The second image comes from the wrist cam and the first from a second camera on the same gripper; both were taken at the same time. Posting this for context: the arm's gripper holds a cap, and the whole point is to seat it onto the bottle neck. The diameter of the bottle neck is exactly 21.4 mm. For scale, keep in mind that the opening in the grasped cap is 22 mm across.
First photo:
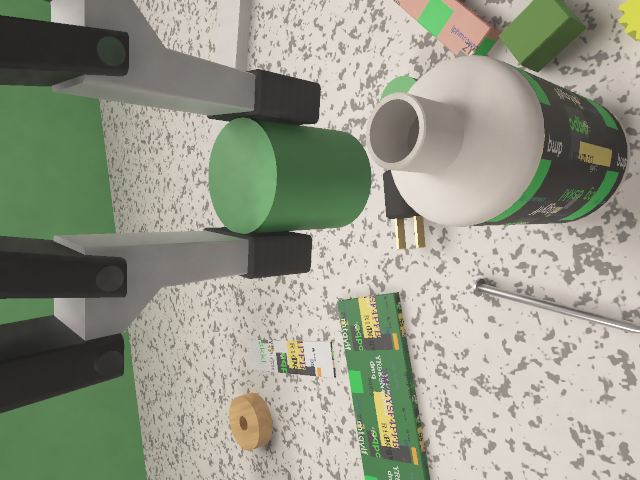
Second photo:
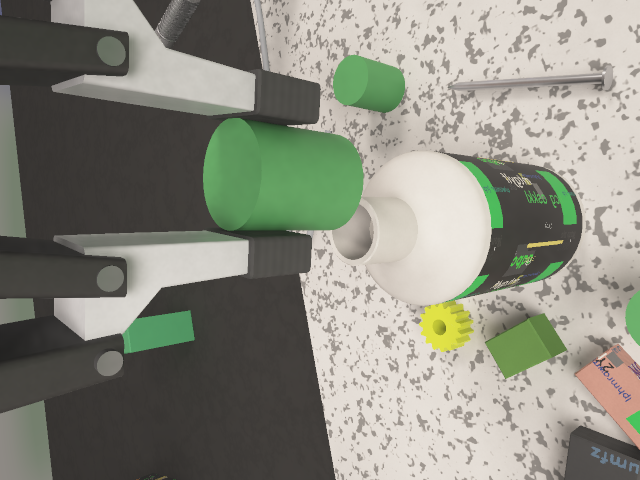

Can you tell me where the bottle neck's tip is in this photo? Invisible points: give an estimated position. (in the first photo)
(393, 131)
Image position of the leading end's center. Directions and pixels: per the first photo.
(334, 179)
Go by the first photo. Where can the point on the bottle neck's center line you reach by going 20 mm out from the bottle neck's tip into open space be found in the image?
(343, 122)
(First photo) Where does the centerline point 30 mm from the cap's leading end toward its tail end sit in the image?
(243, 176)
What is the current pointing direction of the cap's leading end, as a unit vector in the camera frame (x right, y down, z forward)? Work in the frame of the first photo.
[0.71, -0.07, 0.70]
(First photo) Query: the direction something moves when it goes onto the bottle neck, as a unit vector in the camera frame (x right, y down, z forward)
[0.73, -0.04, 0.68]
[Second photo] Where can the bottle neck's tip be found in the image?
(352, 231)
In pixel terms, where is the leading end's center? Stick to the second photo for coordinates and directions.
(330, 182)
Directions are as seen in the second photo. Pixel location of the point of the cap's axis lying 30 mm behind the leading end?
(234, 174)
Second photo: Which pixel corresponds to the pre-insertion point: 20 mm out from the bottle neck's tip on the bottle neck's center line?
(302, 233)
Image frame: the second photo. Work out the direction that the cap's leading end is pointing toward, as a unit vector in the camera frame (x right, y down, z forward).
[0.75, -0.02, 0.66]
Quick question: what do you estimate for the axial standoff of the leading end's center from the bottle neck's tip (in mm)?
16 mm
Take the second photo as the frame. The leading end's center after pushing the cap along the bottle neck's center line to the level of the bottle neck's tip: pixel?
(369, 184)
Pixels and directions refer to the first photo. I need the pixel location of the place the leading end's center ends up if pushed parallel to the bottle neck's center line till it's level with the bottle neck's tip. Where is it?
(374, 182)
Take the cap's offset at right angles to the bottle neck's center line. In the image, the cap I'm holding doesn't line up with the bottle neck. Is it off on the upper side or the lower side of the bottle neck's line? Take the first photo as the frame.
lower
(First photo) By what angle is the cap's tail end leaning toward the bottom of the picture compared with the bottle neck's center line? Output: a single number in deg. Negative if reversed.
+1
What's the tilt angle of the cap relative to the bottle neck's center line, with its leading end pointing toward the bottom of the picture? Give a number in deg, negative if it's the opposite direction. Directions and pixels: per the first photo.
-1
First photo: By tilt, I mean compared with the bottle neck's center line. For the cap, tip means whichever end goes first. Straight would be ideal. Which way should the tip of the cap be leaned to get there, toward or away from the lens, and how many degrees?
Toward the lens, 2°
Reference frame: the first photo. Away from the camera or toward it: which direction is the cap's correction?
Toward the camera.
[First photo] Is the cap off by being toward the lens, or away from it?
Away from the lens, 4 mm.
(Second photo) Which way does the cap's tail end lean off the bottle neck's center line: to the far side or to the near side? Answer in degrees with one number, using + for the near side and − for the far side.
-2
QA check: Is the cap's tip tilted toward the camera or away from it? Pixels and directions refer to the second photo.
The tip is tilted 2° toward the camera.
